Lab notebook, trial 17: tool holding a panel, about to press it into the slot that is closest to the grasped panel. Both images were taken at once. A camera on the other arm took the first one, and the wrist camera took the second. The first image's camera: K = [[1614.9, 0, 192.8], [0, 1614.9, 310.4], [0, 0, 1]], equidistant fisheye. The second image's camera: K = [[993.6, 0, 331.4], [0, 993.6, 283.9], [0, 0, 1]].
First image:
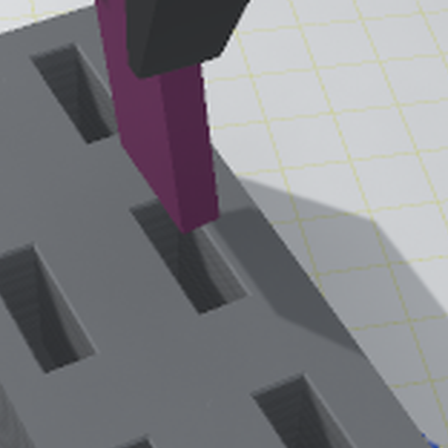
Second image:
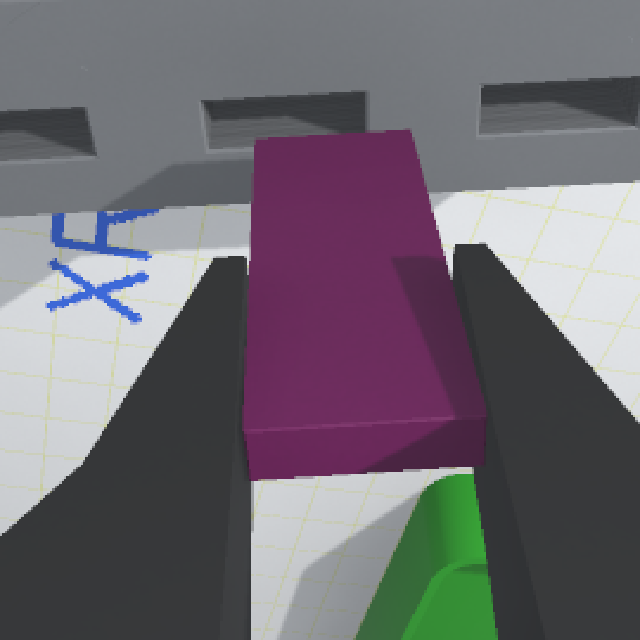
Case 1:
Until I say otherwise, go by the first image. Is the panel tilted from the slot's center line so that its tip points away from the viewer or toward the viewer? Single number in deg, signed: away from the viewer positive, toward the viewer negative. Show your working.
If it were straight, the panel would be seen about 44° from end-on
It's seen about 42° from end-on
Its back end leans 44 - 42 = 2° toward the viewer, so its tip points away from the viewer
=> 2
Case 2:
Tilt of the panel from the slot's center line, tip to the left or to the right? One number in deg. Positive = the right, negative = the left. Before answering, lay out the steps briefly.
Tip at [169, 181]
10 mm back along its center line: [162, 135]
If it were straight, that would be at [169, 133]
The difference has a component of 7.2 px to the left
At about 6.8 px/mm, that's 7.2 / 6.8 = 1.1 mm
Its back end leans asin(1.1 / 10) = 6° that way, so its tip points to the right
=> 6
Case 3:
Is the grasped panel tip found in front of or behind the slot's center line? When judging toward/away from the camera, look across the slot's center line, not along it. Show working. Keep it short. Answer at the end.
The first image: tip at [169, 181], slot at [189, 250]
The second image: tip at [333, 153], slot at [285, 123]
Let g be the gap along the axis, d the offset away from the first image's camera, and s the offset to the right in the first image
s ≈ -3.2 mm
In the first image it looks 10.5 mm out along the axis: 0.67 g + 0.74 d + 0.01 s = 10.5
In the second image it looks 6.7 mm across the axis (right is positive): 0.92 d - 0.4 s = 6.7
Solving: g = 9.2 mm, d = 5.9 mm
=> Behind
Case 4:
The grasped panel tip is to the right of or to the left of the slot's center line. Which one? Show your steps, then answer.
Tip at [169, 181], slot at [189, 250]
Gap along the axis ≈ 9.1 mm
Pushed straight in, it lands at [169, 222]
Its miss has a component of 20.4 px to the left
Scale that way ≈ 6.47 px/mm
Offset = 20.4 / 6.47 = 3.2 mm
=> Left
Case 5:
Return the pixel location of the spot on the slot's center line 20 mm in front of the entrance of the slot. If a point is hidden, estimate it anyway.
[191, 158]
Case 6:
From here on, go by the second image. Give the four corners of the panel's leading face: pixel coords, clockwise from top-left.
[254, 138], [410, 128], [410, 169], [258, 178]
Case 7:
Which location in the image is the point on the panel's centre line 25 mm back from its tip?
[344, 247]
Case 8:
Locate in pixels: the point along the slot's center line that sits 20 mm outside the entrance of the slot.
[285, 202]
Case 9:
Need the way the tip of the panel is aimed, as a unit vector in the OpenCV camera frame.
[-0.05, -0.55, 0.83]
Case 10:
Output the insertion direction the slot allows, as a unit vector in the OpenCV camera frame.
[-0.04, -0.64, 0.76]
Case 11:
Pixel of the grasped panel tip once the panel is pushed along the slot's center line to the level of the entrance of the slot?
[331, 119]
